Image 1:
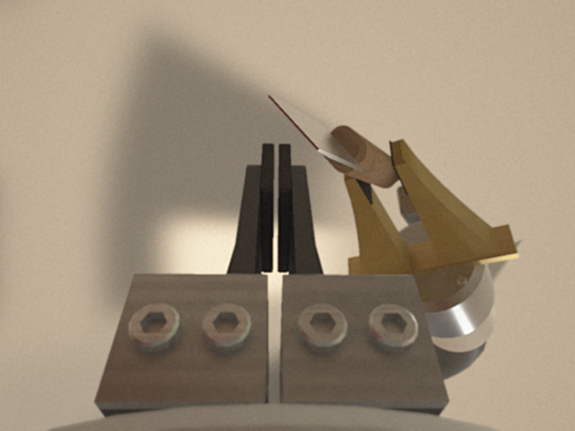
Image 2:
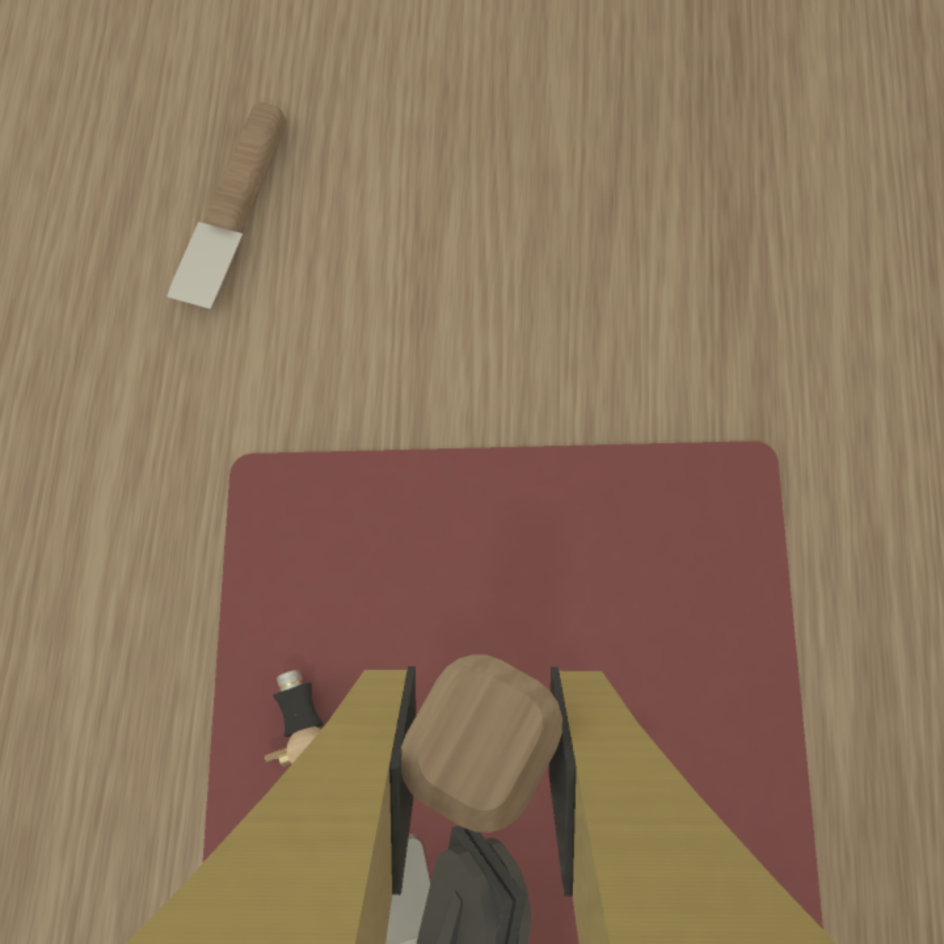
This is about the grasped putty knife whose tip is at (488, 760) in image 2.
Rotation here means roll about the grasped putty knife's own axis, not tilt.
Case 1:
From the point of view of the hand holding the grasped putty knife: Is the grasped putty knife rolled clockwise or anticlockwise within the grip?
clockwise
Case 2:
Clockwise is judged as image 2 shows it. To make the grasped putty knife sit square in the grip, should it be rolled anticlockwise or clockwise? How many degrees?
anticlockwise, 29 degrees
